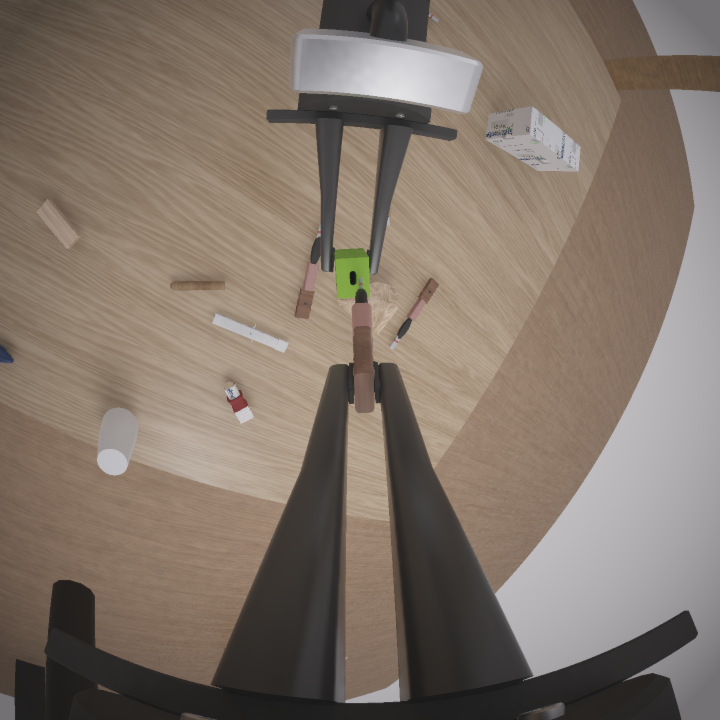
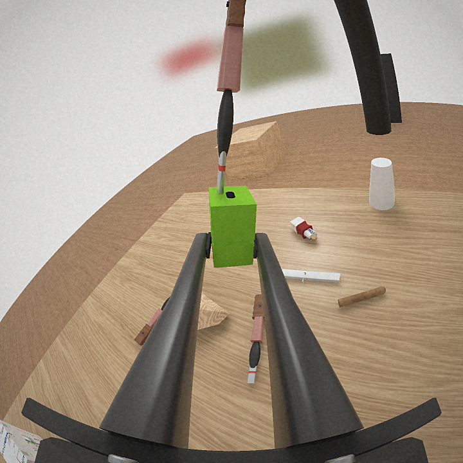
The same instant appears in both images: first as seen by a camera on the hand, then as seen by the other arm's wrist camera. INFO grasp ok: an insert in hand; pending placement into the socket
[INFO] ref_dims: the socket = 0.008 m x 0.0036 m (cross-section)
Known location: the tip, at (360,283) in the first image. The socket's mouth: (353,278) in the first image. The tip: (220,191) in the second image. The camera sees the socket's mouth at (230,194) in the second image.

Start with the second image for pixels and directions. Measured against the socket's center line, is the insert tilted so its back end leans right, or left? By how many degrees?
right, 4.8°

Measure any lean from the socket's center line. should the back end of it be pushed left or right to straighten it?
left

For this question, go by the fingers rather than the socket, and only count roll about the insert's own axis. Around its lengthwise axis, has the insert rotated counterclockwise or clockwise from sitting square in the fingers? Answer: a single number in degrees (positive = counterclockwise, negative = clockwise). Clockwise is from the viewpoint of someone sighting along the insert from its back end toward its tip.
0.0

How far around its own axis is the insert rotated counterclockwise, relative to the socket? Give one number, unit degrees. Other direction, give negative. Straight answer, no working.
0.0

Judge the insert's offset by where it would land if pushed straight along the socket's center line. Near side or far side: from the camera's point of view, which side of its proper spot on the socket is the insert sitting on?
Far side

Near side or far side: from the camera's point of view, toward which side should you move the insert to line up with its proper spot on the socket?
Near side
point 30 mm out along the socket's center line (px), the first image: (358,294)
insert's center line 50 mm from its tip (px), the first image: (362,322)
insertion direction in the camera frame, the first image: [-0.09, -0.47, 0.88]
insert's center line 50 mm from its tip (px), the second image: (229,73)
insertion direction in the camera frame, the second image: [0.00, 0.86, 0.51]
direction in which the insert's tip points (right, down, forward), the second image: [-0.08, 0.88, 0.46]
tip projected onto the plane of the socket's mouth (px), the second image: (220,192)
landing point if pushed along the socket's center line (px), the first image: (360,283)
